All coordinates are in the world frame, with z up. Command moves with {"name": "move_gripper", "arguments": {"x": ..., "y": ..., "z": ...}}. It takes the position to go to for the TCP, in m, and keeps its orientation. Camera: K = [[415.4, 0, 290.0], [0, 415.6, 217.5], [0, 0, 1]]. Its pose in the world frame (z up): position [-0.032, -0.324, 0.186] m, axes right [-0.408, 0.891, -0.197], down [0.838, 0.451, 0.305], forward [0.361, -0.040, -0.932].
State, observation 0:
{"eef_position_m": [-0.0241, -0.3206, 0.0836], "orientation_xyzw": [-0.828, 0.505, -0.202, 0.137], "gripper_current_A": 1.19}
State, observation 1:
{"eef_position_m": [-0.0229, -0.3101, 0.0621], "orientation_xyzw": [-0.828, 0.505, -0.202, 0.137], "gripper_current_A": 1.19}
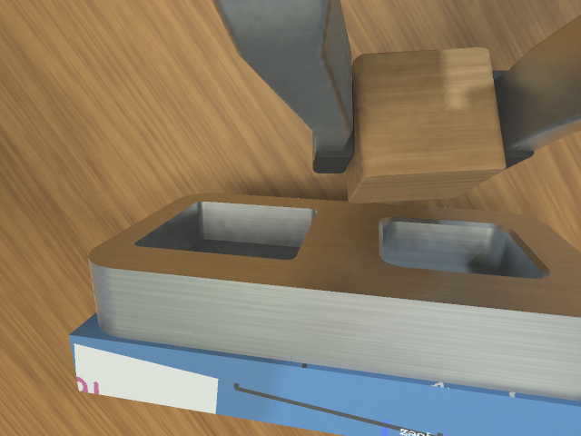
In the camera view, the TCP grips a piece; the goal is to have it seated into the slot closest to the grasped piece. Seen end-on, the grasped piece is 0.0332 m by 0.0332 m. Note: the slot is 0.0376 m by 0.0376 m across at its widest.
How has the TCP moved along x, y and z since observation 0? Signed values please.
[0.0012, 0.0105, -0.0215]

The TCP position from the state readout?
[-0.0229, -0.3101, 0.0621]

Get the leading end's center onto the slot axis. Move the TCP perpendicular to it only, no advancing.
{"name": "move_gripper", "arguments": {"x": -0.0275, "y": -0.2998, "z": 0.0586}}

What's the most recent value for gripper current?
1.19 A
